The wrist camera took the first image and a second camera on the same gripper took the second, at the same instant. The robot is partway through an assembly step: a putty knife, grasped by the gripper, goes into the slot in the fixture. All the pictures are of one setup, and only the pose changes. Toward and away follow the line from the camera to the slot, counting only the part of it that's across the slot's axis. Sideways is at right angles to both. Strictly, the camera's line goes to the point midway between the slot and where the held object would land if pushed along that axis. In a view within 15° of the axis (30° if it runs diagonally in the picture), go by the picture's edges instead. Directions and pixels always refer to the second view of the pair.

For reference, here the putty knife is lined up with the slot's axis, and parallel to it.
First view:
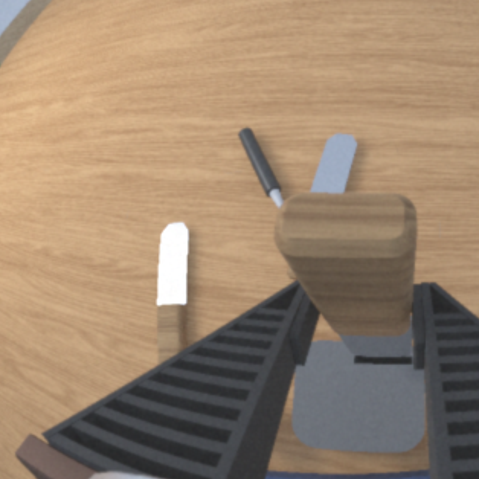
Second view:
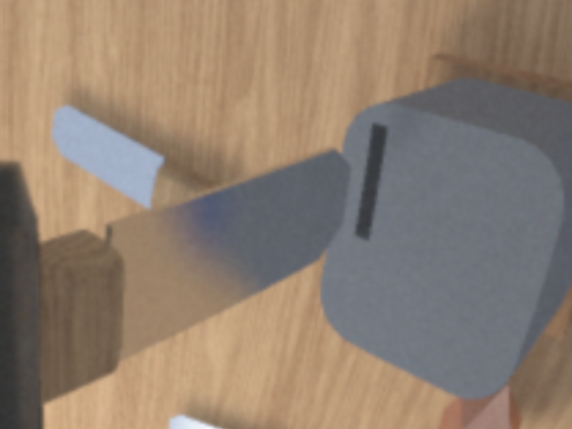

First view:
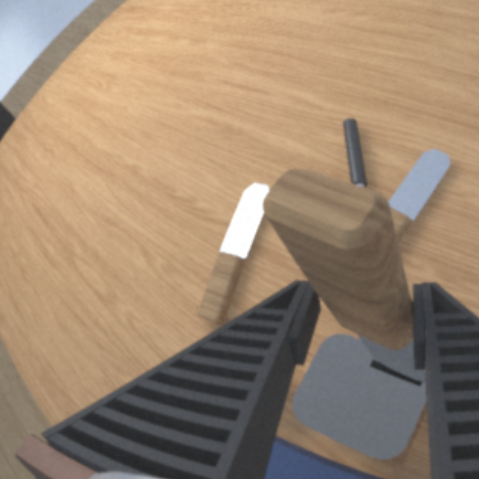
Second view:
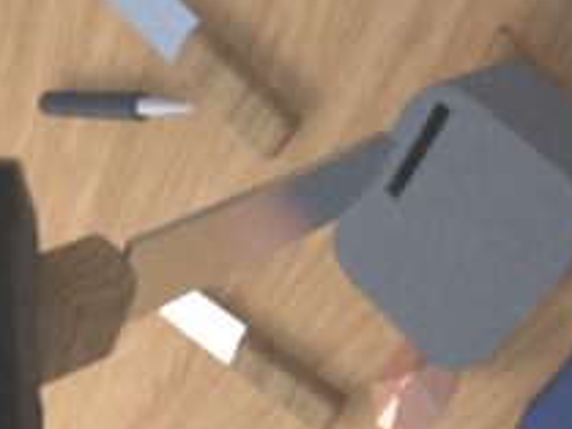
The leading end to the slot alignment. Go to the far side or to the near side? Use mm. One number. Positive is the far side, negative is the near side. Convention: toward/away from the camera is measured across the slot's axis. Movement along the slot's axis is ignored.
5.5

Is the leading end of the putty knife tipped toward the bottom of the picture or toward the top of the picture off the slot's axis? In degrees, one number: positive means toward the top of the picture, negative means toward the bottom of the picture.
1

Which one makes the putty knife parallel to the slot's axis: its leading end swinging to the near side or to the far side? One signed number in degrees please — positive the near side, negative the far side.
-6
